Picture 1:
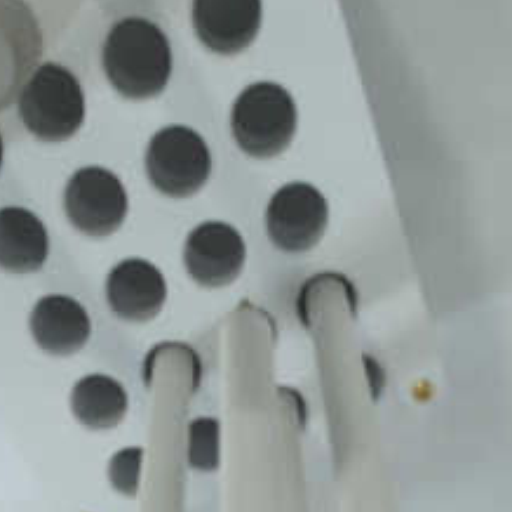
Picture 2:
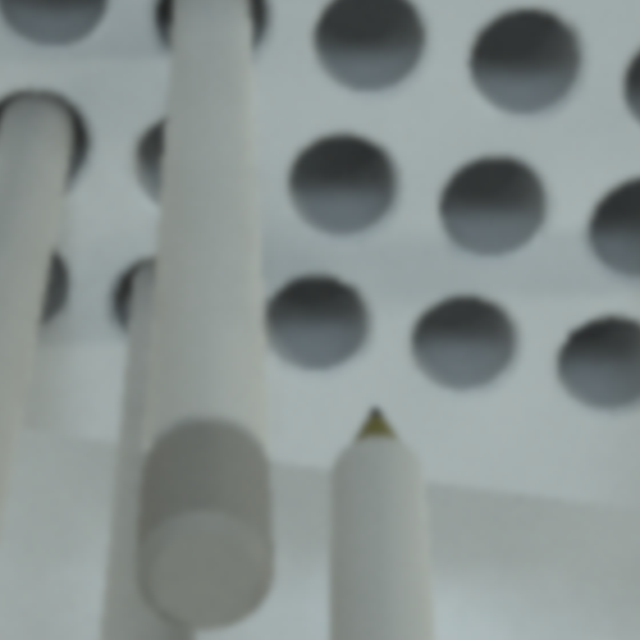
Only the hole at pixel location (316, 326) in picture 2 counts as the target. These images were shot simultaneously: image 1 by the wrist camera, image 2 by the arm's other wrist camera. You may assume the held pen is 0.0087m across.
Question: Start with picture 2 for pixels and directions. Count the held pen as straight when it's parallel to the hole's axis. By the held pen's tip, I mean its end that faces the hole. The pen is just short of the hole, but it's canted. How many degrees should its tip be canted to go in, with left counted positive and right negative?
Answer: +3°
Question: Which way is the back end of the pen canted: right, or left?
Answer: It's canted left.
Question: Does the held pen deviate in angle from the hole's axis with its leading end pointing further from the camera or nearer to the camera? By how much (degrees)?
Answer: 2 degrees further
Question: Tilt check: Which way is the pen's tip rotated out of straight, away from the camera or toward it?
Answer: The tip is rotated 2° away from the camera.
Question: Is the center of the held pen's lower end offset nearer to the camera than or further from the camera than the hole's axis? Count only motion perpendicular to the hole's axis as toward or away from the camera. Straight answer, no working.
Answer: nearer
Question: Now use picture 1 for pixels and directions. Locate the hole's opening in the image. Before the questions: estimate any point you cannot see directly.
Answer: [297, 218]
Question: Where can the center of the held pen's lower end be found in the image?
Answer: [244, 300]
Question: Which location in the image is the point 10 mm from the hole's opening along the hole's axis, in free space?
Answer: [300, 233]
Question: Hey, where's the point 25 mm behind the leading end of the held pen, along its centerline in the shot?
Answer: [247, 364]
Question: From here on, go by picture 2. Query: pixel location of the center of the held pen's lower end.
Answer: [375, 410]
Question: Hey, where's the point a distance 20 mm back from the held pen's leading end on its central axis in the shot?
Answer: [378, 508]
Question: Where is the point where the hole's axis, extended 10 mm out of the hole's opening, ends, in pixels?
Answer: [319, 364]
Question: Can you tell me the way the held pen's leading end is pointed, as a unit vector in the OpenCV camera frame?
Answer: [0.04, -0.37, 0.93]
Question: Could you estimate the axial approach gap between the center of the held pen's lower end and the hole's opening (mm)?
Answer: 41.6
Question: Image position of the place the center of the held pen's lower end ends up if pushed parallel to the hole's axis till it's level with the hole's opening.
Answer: [351, 244]
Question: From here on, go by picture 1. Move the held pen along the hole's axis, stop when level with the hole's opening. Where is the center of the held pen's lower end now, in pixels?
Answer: [242, 230]
